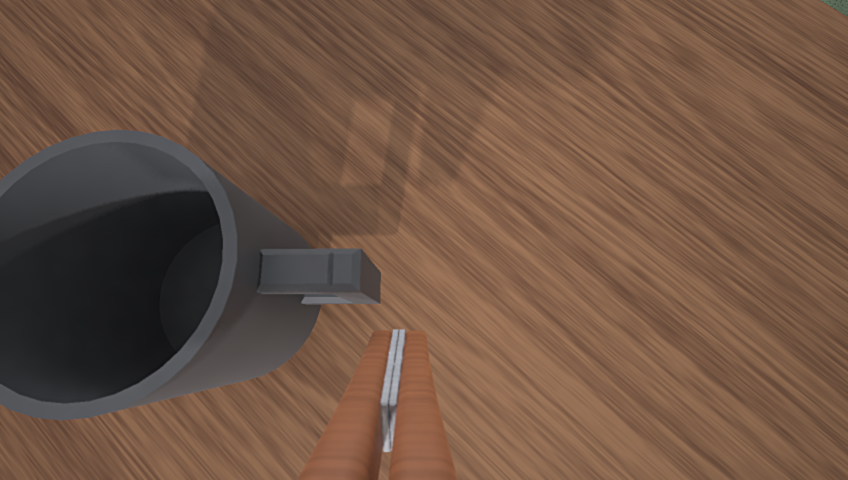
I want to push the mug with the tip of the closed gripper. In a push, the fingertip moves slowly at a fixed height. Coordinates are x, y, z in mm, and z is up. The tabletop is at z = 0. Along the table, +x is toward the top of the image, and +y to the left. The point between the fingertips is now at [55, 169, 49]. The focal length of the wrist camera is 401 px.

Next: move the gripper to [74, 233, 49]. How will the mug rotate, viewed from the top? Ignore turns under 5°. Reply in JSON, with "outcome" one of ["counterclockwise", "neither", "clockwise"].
{"outcome": "neither"}
